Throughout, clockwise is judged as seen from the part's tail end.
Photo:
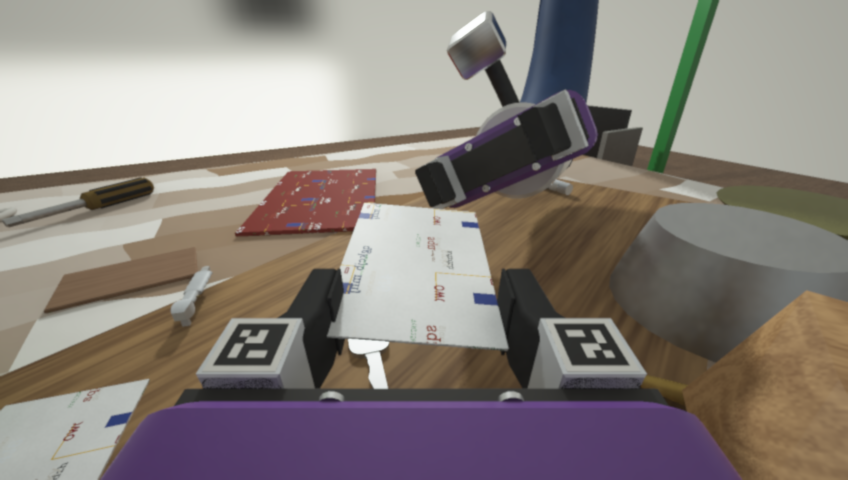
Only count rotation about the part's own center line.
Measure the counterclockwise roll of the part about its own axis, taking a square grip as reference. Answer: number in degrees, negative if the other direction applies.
-5
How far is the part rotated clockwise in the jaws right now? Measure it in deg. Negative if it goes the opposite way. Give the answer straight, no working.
5
